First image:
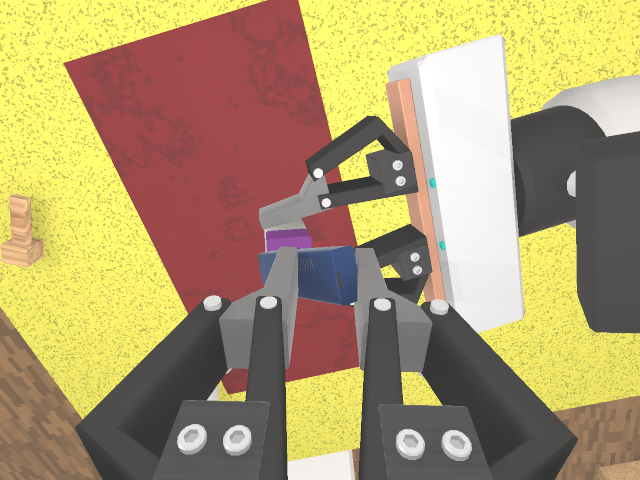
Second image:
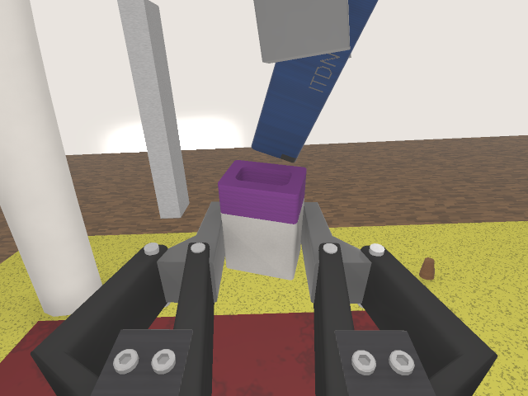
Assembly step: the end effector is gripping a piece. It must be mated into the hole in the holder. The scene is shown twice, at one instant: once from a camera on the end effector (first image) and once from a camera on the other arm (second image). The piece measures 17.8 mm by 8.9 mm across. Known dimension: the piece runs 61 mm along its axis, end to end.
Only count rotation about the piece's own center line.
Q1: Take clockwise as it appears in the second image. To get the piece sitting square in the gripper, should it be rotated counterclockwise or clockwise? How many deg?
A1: clockwise, 14 deg
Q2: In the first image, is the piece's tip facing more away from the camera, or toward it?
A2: away
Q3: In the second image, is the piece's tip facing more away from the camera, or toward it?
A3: away
